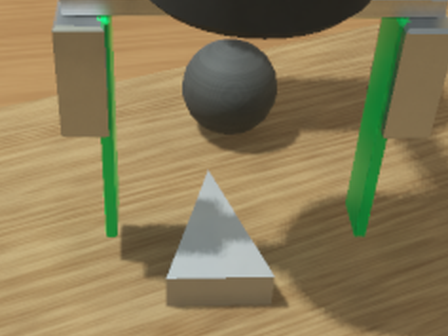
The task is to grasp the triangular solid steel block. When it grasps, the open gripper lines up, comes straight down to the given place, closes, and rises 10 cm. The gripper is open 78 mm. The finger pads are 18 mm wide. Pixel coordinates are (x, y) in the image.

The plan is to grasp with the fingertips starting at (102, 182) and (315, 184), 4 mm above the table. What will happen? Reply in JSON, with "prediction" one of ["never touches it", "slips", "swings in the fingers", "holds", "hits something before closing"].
{"prediction": "holds"}
